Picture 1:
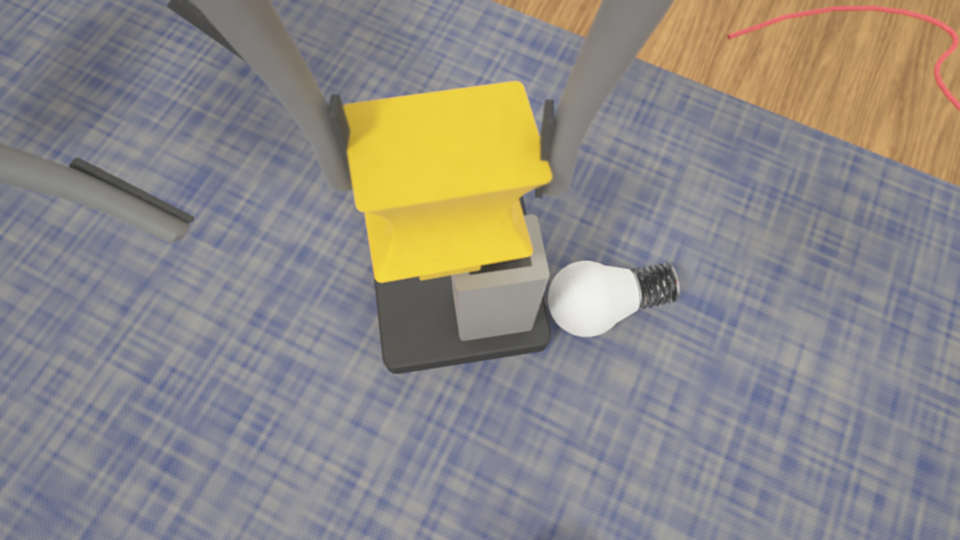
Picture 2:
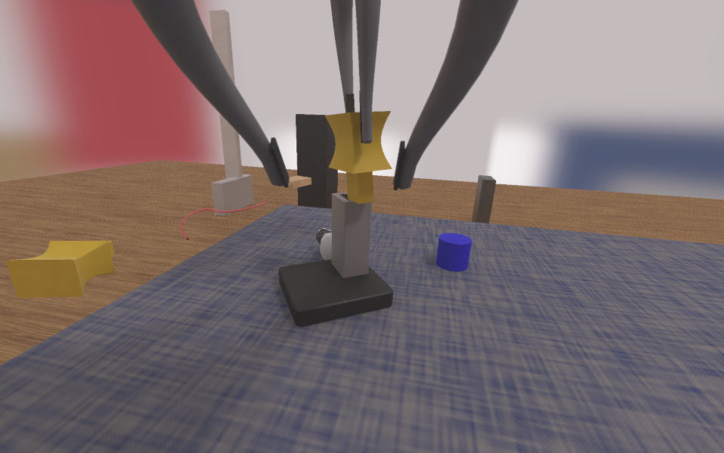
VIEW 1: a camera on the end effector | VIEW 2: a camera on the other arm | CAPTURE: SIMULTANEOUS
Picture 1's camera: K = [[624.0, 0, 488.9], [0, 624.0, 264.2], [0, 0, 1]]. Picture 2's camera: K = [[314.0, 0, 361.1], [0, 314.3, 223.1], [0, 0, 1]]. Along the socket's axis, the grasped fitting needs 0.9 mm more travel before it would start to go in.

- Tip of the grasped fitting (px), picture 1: (446, 259)
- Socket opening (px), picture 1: (497, 251)
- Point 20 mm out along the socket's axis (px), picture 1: (500, 224)
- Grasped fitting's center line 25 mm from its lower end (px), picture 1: (446, 217)
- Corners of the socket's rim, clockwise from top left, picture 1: (463, 237), (524, 229), (532, 266), (469, 275)
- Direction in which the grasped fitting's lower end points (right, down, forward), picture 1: [-0.05, 0.44, 0.90]
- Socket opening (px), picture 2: (351, 196)
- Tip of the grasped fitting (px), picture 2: (360, 200)
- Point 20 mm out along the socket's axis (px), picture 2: (352, 169)
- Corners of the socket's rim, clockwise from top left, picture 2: (339, 194), (354, 193), (364, 199), (348, 200)
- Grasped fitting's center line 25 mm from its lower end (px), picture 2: (358, 164)
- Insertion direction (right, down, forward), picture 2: [-0.04, 0.95, 0.31]
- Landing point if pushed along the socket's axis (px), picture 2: (360, 201)
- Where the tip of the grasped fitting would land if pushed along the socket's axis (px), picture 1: (446, 260)

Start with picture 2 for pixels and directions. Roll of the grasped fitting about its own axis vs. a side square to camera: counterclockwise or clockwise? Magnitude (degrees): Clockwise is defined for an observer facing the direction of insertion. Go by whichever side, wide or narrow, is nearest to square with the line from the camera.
26 degrees counterclockwise

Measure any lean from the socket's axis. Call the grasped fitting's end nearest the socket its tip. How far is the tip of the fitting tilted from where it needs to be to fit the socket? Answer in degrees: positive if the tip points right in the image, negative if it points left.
+5°

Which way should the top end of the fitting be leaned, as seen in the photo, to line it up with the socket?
Right

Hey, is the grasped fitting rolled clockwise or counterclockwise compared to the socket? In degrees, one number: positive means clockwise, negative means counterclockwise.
-3

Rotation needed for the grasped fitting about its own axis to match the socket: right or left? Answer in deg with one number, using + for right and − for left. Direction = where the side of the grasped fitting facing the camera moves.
-3

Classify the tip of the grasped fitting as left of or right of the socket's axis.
Right

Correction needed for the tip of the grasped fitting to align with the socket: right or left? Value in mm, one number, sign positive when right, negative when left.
-7

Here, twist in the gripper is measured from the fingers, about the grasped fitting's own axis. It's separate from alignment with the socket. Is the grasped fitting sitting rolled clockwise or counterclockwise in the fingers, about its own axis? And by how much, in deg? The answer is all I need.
14 degrees counterclockwise

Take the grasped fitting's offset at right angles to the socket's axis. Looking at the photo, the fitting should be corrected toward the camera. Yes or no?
No

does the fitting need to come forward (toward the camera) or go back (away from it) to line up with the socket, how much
back, 14 mm
